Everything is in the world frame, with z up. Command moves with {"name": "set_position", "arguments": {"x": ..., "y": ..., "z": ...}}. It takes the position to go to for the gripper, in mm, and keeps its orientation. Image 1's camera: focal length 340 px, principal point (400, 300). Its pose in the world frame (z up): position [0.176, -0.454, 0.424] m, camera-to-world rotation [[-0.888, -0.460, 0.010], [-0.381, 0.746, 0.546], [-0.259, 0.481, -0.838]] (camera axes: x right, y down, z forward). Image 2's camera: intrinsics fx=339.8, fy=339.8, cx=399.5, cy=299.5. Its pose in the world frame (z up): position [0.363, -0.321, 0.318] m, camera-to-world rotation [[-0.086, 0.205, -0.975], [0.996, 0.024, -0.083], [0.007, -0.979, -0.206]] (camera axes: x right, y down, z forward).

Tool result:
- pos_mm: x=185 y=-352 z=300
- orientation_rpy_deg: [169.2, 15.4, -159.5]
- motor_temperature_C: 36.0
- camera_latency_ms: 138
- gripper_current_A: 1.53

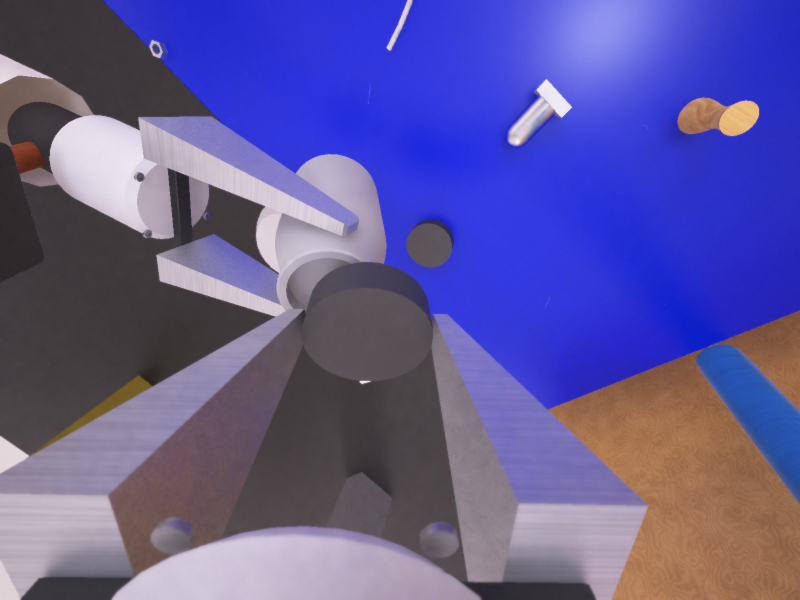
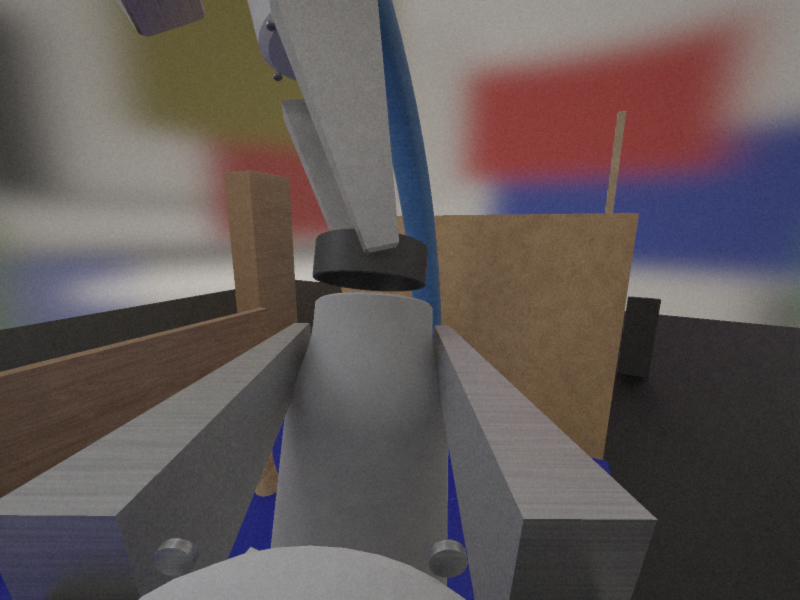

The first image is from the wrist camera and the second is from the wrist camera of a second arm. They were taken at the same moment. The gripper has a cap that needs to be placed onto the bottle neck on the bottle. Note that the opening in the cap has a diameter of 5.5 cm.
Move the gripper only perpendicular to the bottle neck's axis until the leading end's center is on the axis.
{"name": "set_position", "arguments": {"x": 202, "y": -346, "z": 308}}
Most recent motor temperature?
36.0 C
